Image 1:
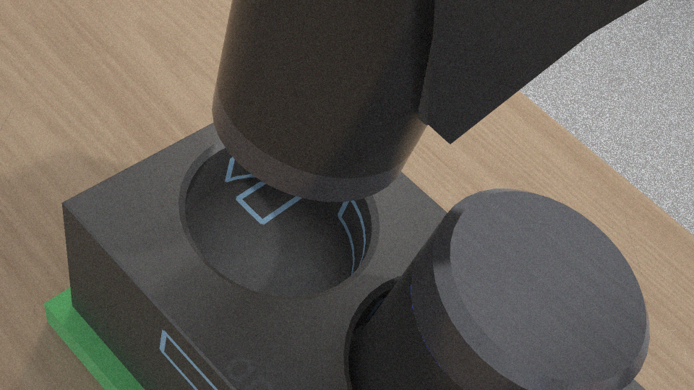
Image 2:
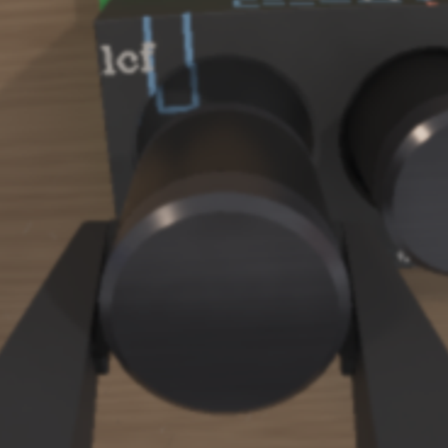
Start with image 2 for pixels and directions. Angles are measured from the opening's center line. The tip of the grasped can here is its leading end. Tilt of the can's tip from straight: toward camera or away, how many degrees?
Away, 2°

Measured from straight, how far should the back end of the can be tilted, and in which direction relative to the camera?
2°, away from the camera

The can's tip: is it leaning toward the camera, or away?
away
